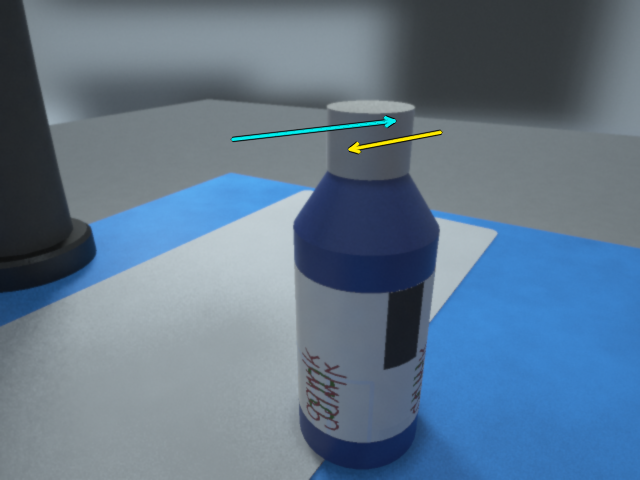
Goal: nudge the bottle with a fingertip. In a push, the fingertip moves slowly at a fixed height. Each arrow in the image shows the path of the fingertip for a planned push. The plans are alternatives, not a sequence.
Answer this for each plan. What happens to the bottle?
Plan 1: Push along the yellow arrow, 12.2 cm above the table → It starts to tip over.
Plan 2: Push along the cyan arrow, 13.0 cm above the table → It starts to tip over.
